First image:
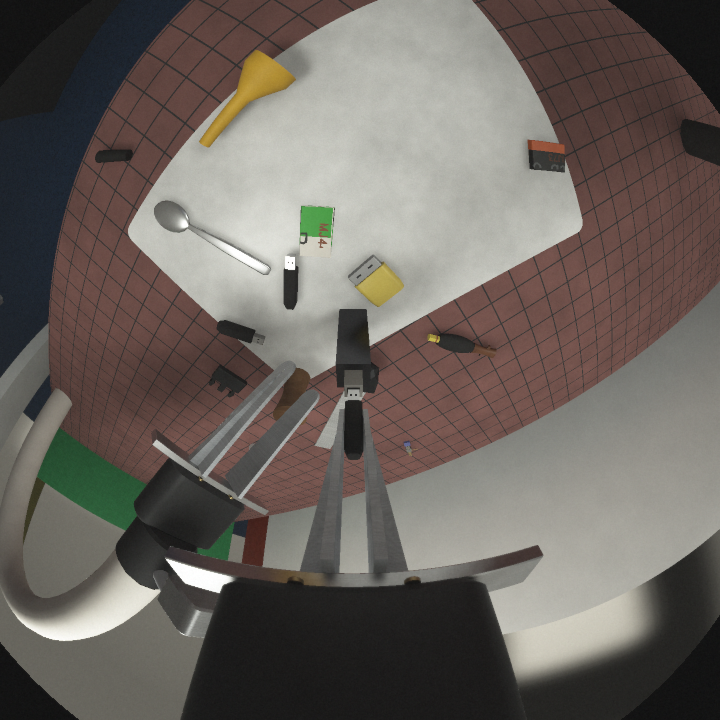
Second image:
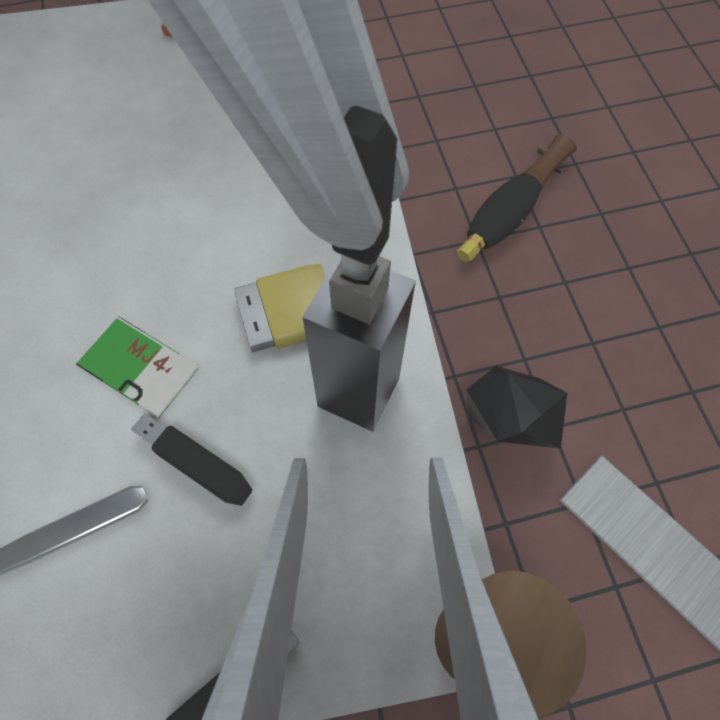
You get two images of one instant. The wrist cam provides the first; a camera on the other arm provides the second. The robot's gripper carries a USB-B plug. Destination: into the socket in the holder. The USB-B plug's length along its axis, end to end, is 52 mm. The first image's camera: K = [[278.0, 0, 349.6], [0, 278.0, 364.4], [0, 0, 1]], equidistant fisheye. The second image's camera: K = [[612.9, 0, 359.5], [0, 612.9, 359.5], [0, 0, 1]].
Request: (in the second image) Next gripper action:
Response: It's lined up and straight, so guide it straight in.
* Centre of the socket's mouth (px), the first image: (353, 391)
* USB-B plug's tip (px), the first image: (353, 392)
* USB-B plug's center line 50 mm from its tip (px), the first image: (353, 454)
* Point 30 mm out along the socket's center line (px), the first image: (353, 425)
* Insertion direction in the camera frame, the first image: [0.00, -0.67, 0.74]
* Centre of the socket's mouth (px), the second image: (360, 270)
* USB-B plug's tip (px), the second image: (360, 268)
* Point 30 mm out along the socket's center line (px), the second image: (361, 198)
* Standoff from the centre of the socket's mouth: 1.0 mm
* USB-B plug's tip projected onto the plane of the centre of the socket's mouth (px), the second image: (360, 270)
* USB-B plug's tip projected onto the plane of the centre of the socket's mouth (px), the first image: (353, 391)
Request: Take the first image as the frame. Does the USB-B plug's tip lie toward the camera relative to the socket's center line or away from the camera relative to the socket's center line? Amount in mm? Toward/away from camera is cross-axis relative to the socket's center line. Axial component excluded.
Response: 0.0 mm
